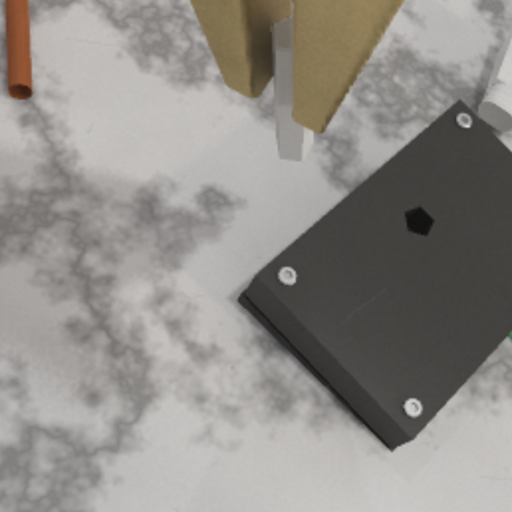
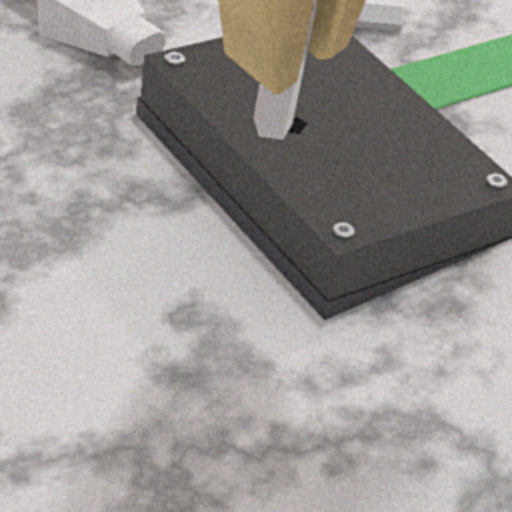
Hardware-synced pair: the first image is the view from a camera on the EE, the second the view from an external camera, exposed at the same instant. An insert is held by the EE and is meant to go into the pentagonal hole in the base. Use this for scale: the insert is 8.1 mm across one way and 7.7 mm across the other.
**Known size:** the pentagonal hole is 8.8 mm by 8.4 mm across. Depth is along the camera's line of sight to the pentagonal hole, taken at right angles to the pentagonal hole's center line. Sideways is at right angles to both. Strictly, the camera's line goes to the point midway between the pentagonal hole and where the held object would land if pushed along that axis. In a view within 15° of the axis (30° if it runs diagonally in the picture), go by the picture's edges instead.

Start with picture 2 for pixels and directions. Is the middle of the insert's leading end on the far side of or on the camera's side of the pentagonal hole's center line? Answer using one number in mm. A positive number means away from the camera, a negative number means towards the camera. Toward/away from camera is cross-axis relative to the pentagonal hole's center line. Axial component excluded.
-42

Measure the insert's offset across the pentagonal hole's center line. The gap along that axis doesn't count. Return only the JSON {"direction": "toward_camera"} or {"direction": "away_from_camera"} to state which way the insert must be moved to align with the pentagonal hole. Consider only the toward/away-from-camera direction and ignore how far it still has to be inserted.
{"direction": "away_from_camera"}

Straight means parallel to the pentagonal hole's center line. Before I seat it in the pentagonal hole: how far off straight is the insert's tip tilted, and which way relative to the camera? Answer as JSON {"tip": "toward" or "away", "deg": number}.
{"tip": "away", "deg": 16}

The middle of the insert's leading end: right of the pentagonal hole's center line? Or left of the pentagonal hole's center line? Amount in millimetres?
Left, 4 mm

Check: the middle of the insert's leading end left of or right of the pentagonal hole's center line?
Left

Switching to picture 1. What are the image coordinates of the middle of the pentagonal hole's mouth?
[419, 221]

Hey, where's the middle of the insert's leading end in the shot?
[293, 147]

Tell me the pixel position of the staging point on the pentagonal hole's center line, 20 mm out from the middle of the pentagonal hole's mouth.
[454, 184]

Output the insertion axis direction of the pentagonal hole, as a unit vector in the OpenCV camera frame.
[-0.26, 0.28, 0.92]

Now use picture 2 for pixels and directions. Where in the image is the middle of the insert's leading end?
[272, 126]

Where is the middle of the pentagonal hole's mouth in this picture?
[289, 124]

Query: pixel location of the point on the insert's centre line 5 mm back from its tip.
[275, 111]

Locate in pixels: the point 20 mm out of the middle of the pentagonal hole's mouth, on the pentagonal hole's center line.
[300, 53]

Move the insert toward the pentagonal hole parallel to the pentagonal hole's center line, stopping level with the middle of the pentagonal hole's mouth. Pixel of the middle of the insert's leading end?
[256, 231]

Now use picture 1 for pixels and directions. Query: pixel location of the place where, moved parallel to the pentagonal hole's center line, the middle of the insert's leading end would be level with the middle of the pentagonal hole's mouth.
[262, 207]

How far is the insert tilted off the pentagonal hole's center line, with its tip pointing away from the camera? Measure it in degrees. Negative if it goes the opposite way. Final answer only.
12

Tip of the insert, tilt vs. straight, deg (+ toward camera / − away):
-12°
